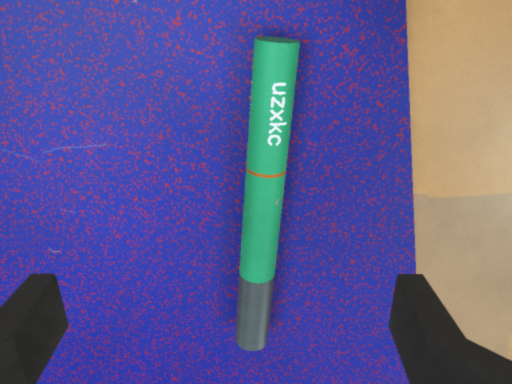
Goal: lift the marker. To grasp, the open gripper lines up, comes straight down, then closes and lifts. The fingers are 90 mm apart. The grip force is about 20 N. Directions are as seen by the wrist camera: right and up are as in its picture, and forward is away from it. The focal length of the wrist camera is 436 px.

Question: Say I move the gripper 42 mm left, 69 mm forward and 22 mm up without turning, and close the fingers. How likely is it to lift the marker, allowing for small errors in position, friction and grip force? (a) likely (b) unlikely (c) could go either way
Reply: b

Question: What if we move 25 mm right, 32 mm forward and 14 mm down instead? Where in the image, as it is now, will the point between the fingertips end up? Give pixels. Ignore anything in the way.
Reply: (304, 318)

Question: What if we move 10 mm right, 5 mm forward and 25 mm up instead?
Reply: (264, 208)

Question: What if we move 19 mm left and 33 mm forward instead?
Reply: (178, 277)

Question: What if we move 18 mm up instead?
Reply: (226, 235)
